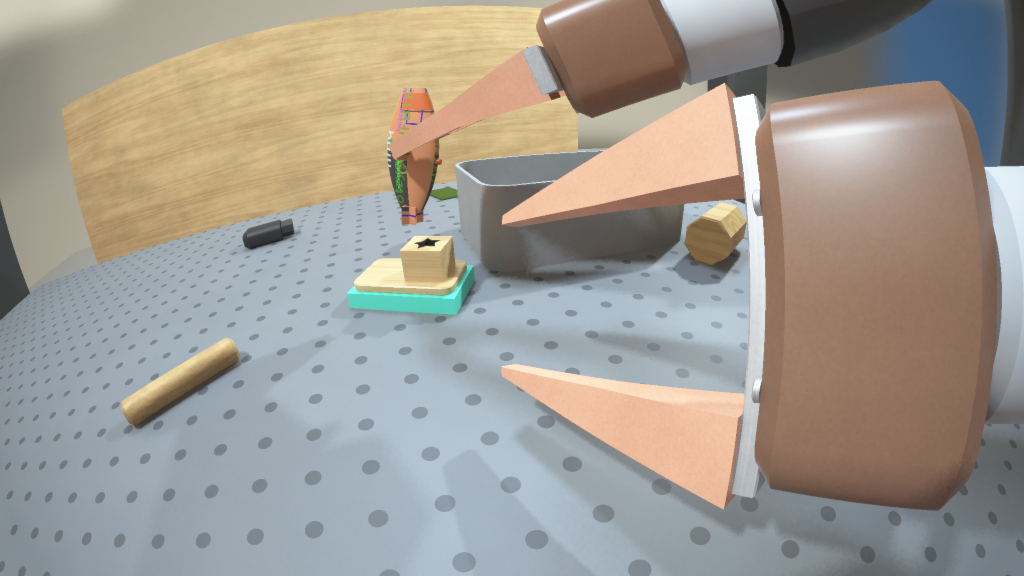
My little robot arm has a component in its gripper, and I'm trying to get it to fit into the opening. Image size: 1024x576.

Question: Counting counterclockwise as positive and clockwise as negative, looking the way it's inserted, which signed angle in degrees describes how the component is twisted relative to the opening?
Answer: -12°
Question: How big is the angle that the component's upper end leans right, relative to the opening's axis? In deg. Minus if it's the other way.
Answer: 7
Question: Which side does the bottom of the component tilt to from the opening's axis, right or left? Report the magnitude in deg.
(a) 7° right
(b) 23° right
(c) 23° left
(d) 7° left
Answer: d
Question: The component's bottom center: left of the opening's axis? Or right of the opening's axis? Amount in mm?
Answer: Left, 6.9 mm
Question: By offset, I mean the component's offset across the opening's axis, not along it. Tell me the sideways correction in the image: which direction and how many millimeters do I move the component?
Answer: Right, 6.9 mm
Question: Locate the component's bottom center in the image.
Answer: (411, 222)
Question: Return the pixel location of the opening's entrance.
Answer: (426, 243)
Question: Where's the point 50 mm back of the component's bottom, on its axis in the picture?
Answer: (413, 130)
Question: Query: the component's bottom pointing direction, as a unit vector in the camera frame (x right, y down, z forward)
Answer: [-0.09, 0.88, 0.46]
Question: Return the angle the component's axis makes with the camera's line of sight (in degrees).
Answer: 72°
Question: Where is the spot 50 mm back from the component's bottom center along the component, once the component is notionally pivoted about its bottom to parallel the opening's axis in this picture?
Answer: (401, 130)
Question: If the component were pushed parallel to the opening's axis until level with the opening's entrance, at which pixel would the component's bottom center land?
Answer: (414, 245)
